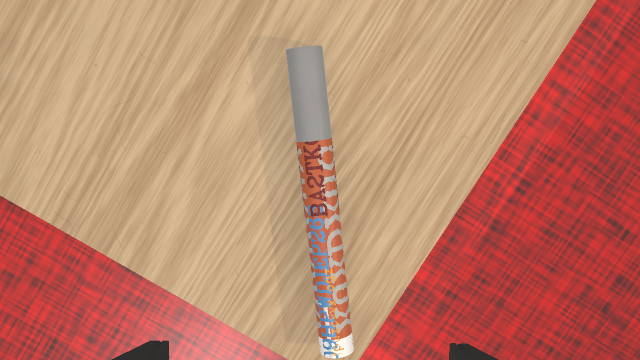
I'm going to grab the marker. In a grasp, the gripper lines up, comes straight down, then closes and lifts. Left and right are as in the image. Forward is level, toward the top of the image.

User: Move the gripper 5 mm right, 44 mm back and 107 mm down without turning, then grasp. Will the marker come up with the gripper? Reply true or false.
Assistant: true
